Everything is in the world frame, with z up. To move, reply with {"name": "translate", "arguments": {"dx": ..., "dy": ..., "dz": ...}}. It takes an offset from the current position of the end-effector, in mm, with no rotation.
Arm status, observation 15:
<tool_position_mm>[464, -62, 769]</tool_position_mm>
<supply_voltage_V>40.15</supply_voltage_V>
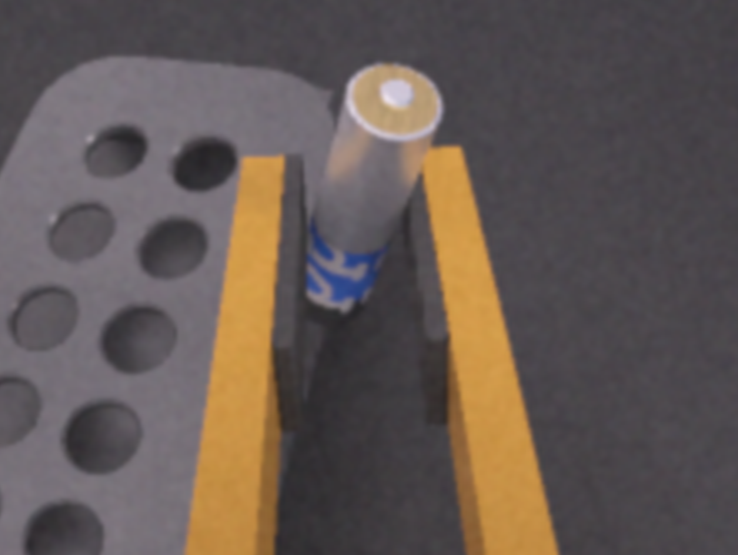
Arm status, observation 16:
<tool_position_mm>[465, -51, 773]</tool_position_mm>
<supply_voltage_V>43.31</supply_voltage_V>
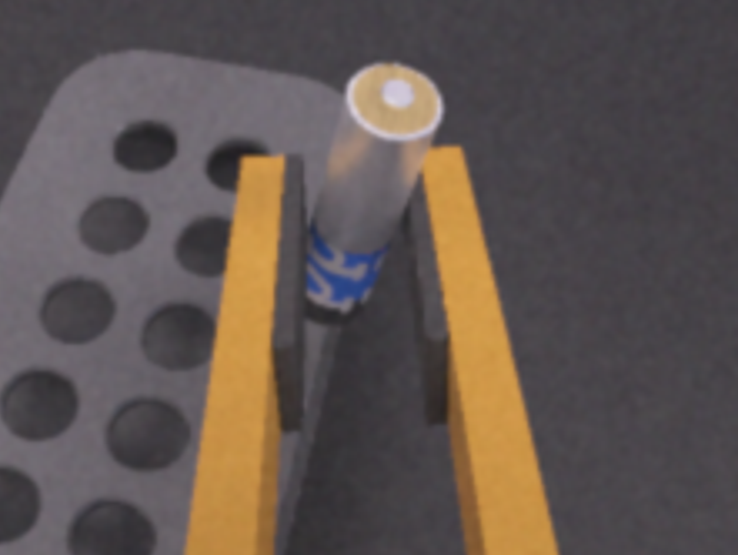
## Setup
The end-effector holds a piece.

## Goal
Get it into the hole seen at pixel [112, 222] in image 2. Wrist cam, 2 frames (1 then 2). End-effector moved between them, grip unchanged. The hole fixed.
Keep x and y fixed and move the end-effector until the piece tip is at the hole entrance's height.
{"name": "translate", "arguments": {"dx": 0, "dy": 0, "dz": -11}}
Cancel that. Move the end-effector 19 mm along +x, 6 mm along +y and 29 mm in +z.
{"name": "translate", "arguments": {"dx": 19, "dy": 6, "dz": 29}}
